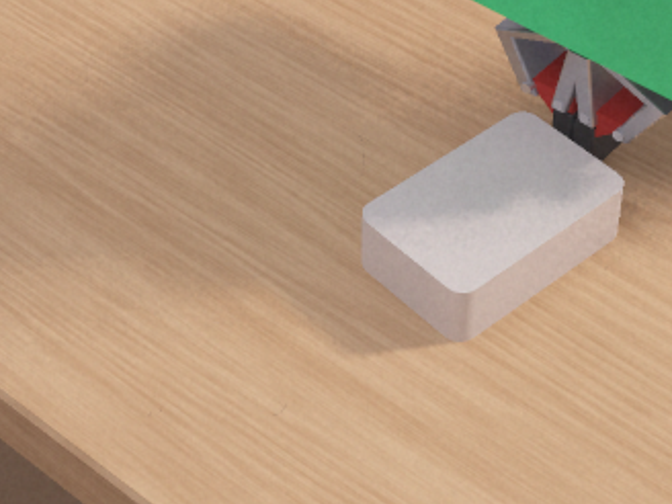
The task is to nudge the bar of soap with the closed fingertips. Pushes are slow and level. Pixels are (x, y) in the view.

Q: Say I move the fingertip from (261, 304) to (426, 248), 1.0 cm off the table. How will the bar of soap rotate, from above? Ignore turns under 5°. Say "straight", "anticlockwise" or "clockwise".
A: straight
